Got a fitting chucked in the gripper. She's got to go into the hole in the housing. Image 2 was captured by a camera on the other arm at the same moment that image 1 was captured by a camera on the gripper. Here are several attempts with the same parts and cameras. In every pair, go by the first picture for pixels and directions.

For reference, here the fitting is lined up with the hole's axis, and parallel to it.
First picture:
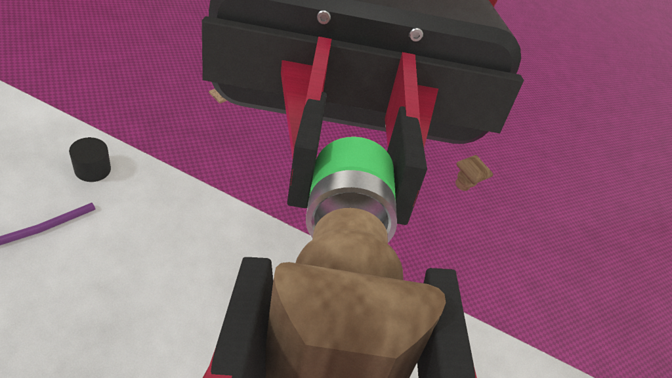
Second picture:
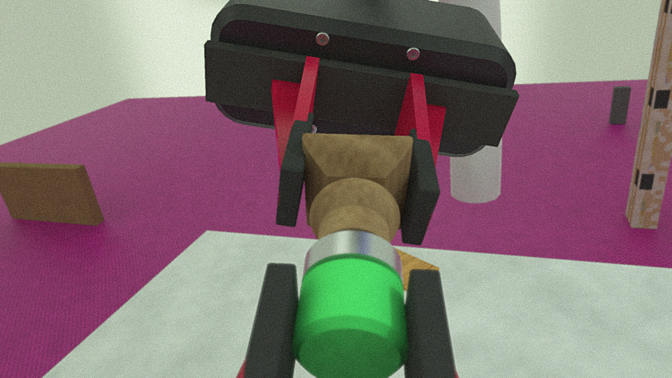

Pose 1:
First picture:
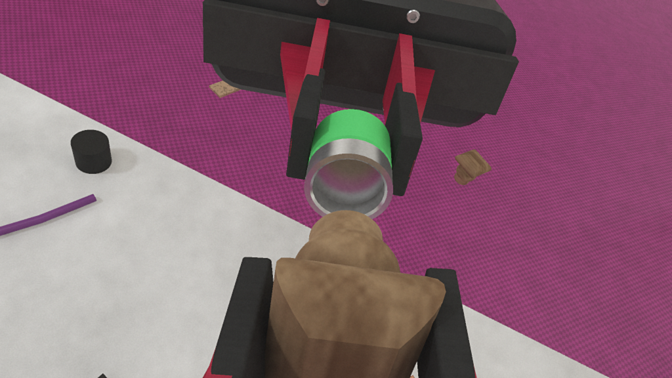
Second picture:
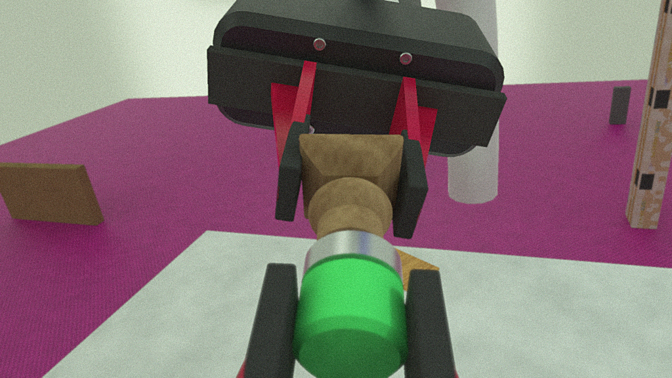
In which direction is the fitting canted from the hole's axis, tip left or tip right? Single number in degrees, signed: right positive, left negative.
-2
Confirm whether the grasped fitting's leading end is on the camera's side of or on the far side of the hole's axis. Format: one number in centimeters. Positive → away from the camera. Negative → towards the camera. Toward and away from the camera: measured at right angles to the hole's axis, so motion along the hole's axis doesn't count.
0.58
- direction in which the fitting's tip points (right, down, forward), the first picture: [0.02, -0.56, 0.83]
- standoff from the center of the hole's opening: 1.12 cm

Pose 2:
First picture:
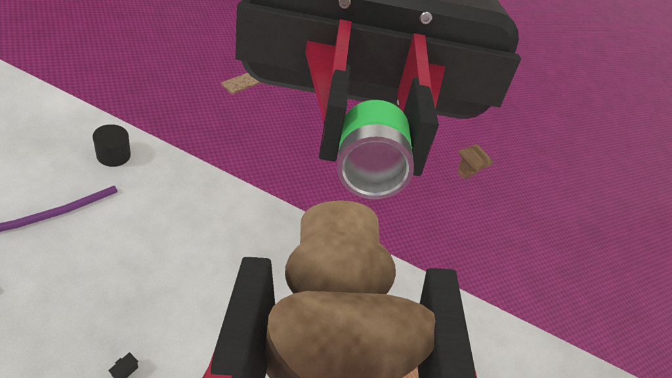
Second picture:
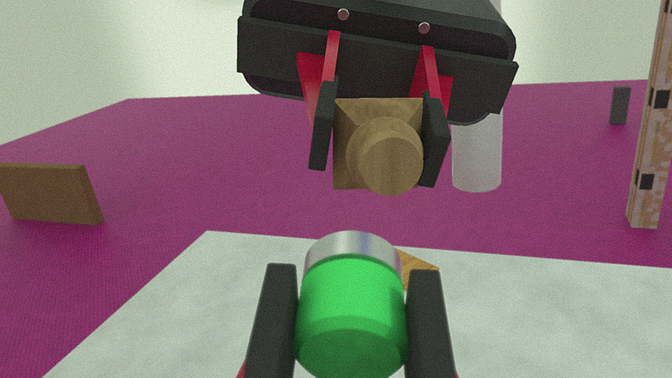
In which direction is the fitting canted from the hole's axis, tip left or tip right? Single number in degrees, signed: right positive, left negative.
-4
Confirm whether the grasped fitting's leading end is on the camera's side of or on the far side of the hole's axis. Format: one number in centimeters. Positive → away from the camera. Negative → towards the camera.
-0.82
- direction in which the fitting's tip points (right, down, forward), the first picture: [-0.01, -0.85, 0.53]
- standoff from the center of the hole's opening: 3.18 cm
